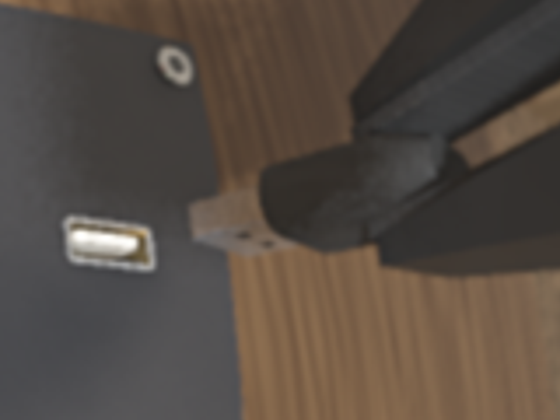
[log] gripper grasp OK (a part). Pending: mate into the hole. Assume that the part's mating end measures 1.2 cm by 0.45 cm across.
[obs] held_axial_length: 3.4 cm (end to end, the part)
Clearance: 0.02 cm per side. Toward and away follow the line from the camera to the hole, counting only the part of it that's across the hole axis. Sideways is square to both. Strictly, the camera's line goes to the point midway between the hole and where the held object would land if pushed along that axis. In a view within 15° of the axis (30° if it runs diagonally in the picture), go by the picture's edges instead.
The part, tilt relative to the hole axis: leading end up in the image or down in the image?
up
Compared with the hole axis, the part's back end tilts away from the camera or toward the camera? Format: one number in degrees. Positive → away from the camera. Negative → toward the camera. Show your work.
If it were straight, the part would be seen about 43° from end-on
It's seen about 56° from end-on
Its back end leans 56 - 43 = 13° away from the camera, so its leading end points toward the camera
=> 13
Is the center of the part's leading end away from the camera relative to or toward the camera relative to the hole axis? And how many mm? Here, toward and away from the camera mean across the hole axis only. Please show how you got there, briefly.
Leading end at [218, 231], hole at [110, 243]
Gap along the axis ≈ 11.1 mm
Pushed straight in, it lands at [169, 254]
Its miss has a component of 47.3 px away from the camera
Scale that way ≈ 5.69 px/mm
Offset = 47.3 / 5.69 = 8.3 mm
=> away, 8.3 mm
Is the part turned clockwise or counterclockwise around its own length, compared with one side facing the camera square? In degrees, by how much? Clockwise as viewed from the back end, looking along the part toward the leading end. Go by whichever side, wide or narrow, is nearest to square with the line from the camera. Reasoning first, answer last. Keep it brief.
Across its leading end, its midline runs from [216, 214] to [220, 248]
Square to the camera, that would run from [213, 214] to [223, 249]
So it's rolled about 20° clockwise
=> clockwise, 20°
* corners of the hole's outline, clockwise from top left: [68, 221], [146, 231], [150, 266], [72, 257]
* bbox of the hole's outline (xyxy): [68, 221, 150, 266]
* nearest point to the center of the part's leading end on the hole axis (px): [157, 218]
